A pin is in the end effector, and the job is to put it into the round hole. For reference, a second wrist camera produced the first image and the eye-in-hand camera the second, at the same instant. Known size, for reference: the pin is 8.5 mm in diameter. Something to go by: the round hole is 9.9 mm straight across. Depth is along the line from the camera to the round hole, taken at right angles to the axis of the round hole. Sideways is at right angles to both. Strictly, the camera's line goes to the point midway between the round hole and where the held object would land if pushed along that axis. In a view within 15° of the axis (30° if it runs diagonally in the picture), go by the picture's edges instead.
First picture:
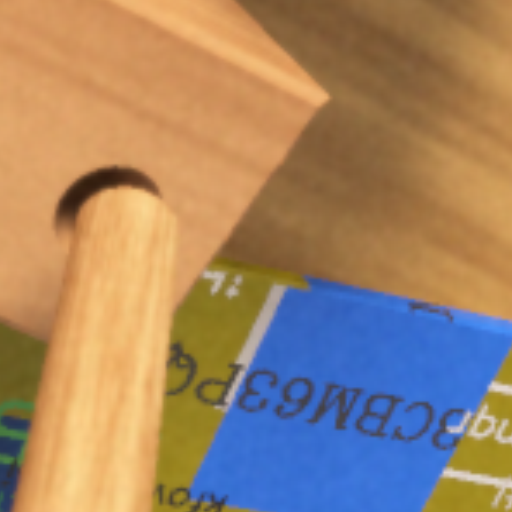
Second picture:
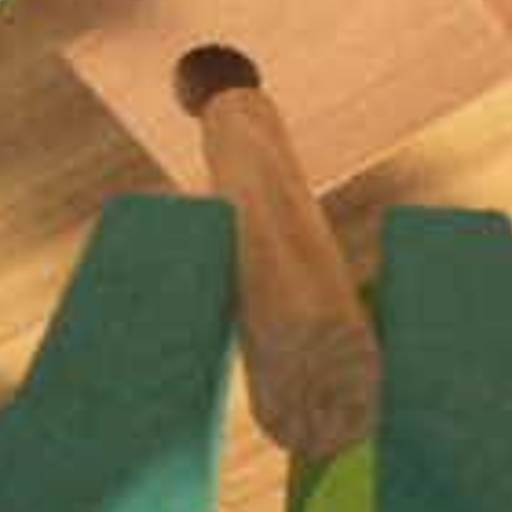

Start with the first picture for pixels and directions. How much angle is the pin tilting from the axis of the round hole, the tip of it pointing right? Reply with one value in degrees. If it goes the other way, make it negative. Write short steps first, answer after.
Tip at (126, 232)
30 mm back along its center line: (89, 463)
If it were straight, that would be at (268, 462)
The difference has a component of 153.4 px left
At about 15.2 px/mm, that's 153.4 / 15.2 = 10.1 mm
Its rear end leans asin(10.1 / 30) = 20° that way, so its tip points right
So: 20
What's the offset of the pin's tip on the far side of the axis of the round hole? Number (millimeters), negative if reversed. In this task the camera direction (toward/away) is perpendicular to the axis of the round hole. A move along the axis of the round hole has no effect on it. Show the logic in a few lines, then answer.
The first picture: tip at (126, 232), round hole at (108, 215)
The second picture: tip at (241, 128), round hole at (216, 84)
Let g be the gap along the axis, d the offset away from the first picture's camera, and s the offset to the right in the first picture
s ≈ 0.5 mm
In the first picture it looks 2.0 mm out along the axis: 0.57 g + 0.82 d = 2.0
In the second picture it looks 3.3 mm across the axis (right is positive): -0.96 d + 0.28 s = 3.3
Solving: g = 8.2 mm, d = -3.3 mm
So: -3.3
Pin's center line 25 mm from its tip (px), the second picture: (258, 186)
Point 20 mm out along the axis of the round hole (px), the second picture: (197, 193)
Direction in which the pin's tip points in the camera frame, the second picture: [-0.10, -0.05, 0.99]
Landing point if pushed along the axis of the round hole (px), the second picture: (247, 86)
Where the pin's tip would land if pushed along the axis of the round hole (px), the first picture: (97, 185)
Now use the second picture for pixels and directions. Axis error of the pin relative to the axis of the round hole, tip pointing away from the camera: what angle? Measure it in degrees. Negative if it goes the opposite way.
22
